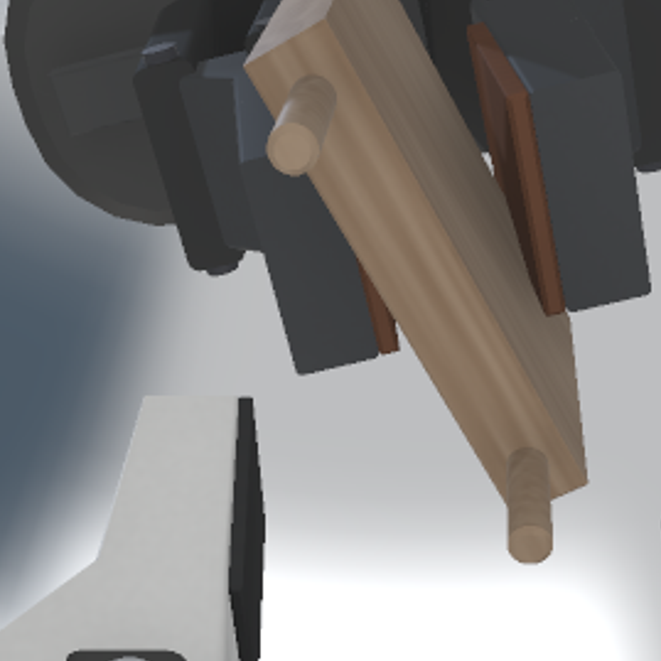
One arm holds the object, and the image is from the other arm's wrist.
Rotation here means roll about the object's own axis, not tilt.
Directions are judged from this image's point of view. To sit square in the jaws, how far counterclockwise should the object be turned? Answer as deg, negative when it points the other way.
-17
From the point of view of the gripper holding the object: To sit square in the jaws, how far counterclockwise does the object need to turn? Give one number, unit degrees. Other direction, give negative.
17
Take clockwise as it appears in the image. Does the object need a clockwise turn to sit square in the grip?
yes
